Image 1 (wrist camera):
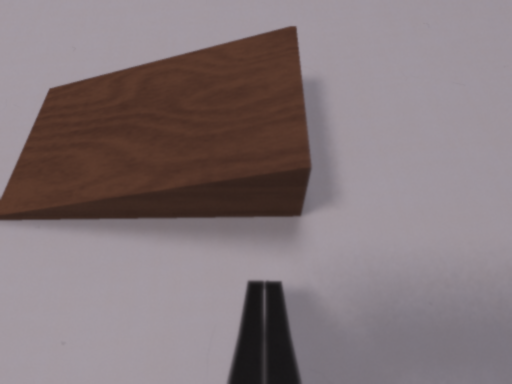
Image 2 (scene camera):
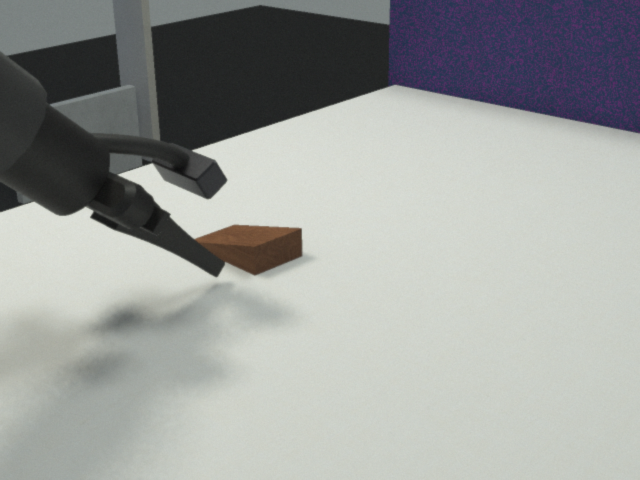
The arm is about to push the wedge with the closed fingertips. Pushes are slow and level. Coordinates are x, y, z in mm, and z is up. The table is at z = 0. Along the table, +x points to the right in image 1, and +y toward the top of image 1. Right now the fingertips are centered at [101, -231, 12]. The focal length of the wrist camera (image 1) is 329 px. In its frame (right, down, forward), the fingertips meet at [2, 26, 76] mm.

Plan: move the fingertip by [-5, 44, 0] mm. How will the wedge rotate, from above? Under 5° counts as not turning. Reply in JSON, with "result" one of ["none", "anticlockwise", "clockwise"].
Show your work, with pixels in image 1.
The push goes from [264, 303] to [246, 152].
In image 1, it goes mostly up.
The center of mass is at [192, 129]. Projected to the push's height, it's at [190, 124].
The push's line passes right of the center of mass.
Pushing up, right of the center of mass, turns it counterclockwise.
Answer: {"result": "anticlockwise"}
